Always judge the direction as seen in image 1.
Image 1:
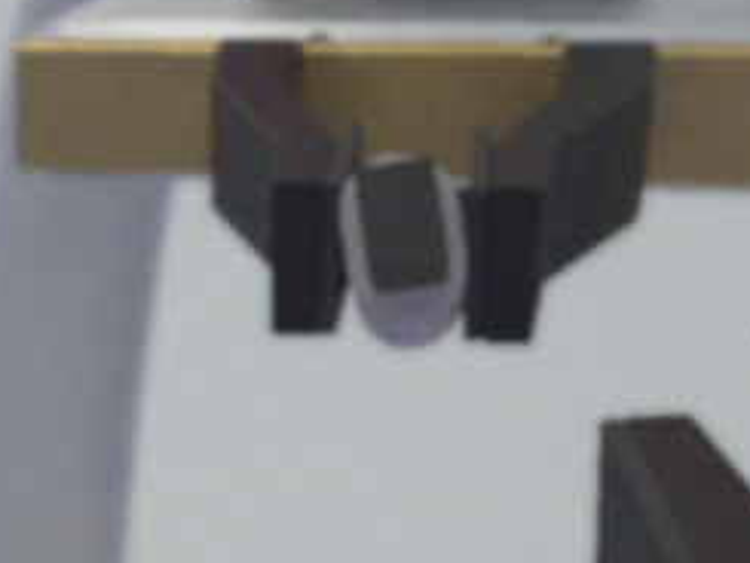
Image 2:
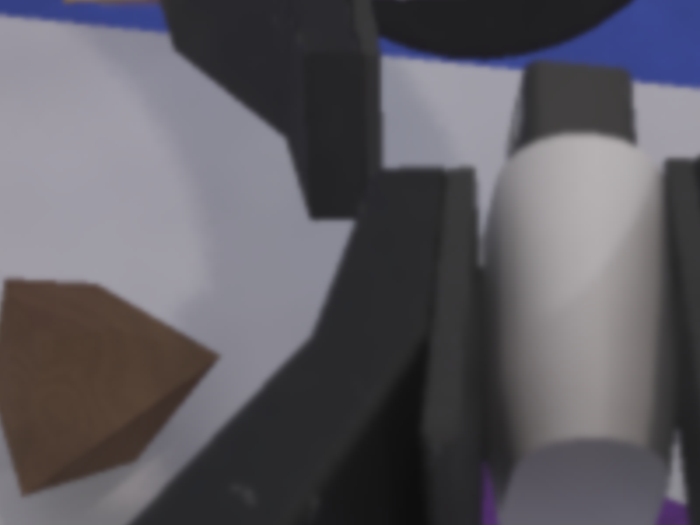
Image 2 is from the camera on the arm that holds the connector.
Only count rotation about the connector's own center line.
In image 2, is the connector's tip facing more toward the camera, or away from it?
away
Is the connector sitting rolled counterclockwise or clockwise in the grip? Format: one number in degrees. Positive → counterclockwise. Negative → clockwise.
12
